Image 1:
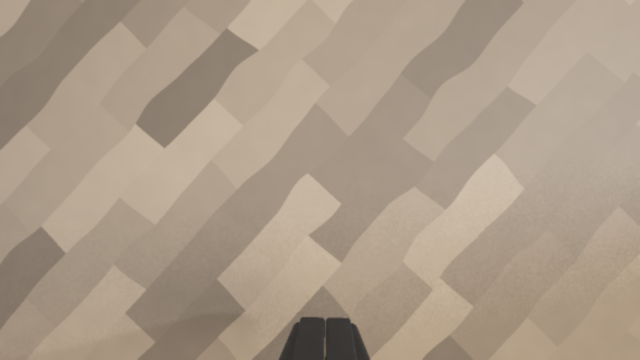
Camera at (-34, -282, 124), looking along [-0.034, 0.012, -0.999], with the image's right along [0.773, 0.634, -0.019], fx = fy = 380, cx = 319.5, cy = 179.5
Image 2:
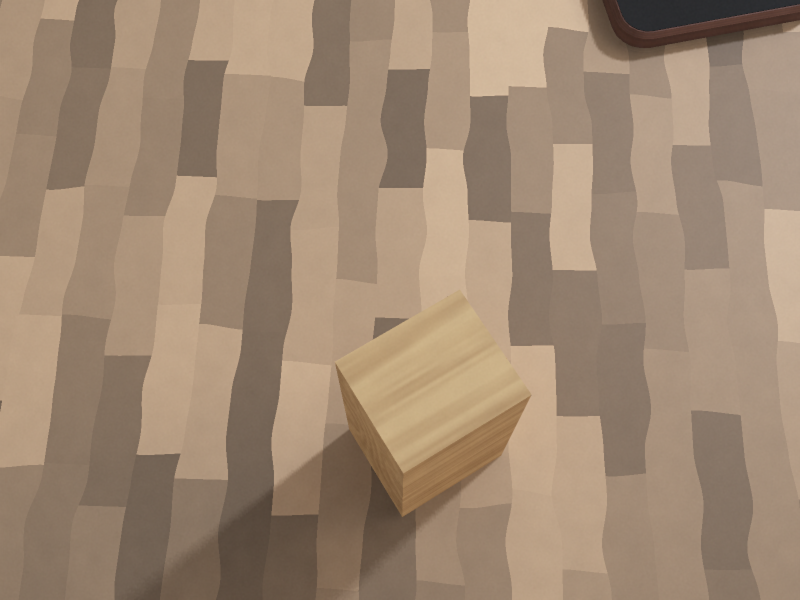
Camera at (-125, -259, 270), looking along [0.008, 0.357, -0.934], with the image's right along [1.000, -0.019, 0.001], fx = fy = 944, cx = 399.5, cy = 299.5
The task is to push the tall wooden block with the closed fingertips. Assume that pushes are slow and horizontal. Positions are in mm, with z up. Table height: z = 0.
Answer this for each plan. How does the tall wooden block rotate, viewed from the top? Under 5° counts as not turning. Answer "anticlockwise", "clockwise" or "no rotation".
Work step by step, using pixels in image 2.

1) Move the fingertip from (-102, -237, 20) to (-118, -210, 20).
Center of mass: (428, 414)
Path: (484, 568) to (418, 461)
Looking along the push, its line passes 7 mm left of the center of mass.
Pushing on the left turns it clockwise.
Answer: clockwise
